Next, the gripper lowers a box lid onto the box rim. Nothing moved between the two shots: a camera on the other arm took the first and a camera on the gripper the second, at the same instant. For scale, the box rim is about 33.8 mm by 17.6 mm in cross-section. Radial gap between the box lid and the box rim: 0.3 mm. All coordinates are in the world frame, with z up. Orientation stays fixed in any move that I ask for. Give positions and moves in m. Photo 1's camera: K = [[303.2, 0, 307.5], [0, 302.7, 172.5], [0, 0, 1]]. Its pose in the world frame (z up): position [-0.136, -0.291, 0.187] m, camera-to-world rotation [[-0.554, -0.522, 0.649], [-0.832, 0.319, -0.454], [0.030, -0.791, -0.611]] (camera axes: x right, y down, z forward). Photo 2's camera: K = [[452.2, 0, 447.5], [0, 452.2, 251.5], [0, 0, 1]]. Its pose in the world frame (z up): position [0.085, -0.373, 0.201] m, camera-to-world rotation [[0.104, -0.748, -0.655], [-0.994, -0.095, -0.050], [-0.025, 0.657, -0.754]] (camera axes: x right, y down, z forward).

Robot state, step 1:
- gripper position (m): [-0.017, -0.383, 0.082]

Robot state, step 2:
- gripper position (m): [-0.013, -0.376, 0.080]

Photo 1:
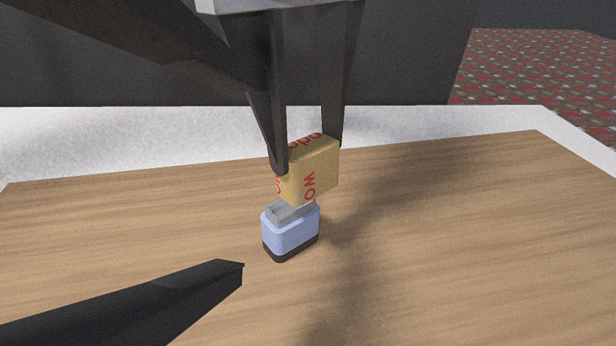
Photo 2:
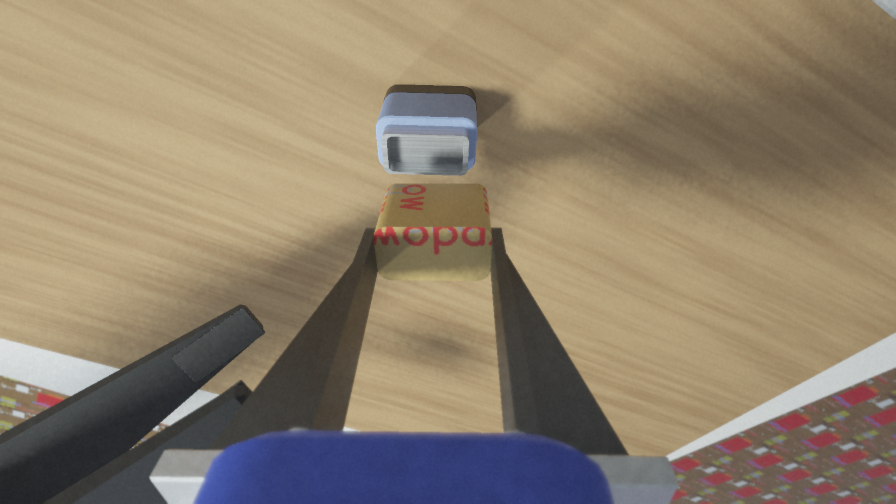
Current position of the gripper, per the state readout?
[-0.013, -0.376, 0.080]

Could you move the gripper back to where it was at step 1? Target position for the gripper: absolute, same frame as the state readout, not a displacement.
[-0.017, -0.383, 0.082]
